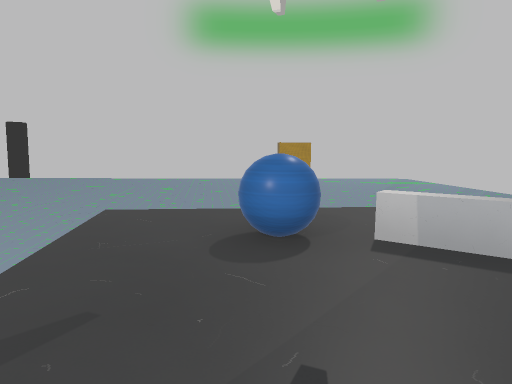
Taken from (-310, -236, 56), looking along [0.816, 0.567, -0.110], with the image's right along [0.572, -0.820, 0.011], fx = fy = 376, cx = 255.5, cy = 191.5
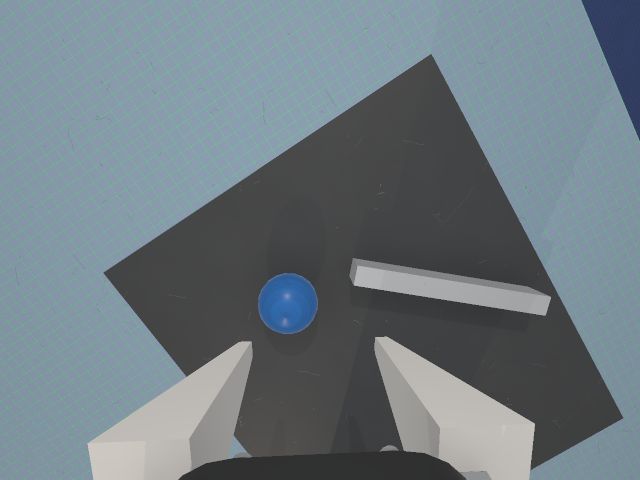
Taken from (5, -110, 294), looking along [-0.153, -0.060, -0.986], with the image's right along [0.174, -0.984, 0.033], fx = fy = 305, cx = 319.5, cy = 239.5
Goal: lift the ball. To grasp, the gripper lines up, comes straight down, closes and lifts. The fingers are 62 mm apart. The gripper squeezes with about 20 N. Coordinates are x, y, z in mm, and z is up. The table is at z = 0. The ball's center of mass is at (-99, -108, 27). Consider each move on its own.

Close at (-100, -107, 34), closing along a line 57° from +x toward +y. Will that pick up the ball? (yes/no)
yes

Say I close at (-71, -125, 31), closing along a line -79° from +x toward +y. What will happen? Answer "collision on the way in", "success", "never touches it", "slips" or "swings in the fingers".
collision on the way in

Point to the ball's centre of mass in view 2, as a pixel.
(288, 303)

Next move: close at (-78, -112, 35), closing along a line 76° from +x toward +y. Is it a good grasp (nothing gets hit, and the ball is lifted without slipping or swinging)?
No

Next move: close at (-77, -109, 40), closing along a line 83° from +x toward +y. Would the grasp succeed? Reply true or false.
false

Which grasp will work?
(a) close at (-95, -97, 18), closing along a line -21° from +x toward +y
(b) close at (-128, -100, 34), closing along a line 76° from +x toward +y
(a)

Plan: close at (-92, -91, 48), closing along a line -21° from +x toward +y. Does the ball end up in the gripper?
No.
